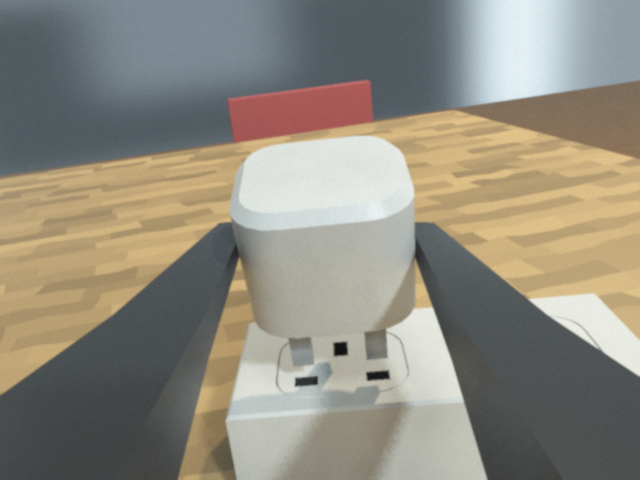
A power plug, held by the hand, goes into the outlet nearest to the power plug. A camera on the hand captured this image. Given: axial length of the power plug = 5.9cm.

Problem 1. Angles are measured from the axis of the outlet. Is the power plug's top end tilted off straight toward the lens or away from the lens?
Toward the lens, 13 degrees.
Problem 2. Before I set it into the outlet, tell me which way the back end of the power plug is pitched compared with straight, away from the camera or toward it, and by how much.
Toward the camera by 13°
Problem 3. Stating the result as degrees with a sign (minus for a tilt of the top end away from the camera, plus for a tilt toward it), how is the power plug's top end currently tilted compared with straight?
+13°
